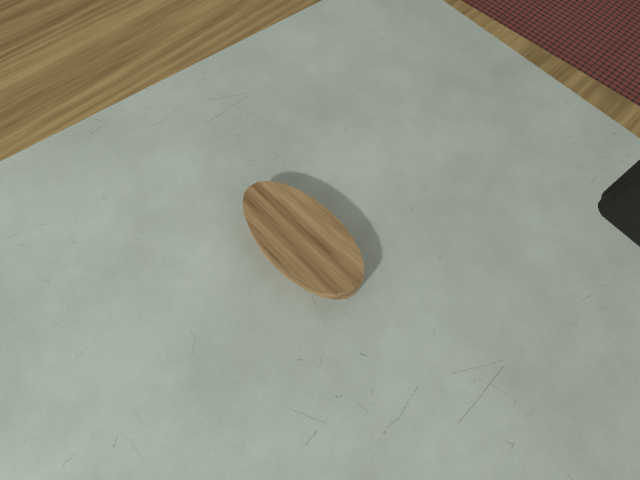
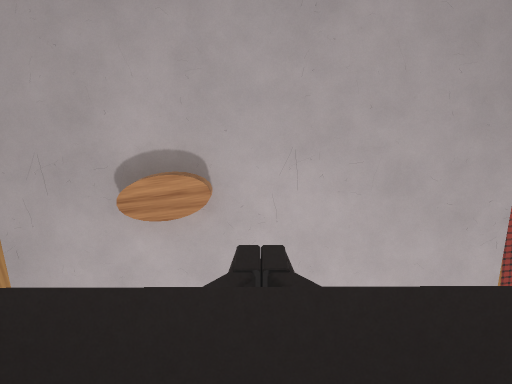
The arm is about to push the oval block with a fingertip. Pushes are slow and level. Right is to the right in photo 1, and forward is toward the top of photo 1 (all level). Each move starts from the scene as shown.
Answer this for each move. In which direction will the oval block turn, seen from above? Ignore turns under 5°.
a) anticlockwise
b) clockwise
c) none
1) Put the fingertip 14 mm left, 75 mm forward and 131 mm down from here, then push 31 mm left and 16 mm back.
c
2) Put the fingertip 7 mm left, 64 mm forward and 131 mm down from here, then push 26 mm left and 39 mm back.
b
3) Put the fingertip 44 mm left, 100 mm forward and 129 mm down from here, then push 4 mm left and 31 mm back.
c
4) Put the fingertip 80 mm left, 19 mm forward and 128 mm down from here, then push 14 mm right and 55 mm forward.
b
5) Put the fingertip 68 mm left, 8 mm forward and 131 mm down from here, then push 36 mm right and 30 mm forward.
a
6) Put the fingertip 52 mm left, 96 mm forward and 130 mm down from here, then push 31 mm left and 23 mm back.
a
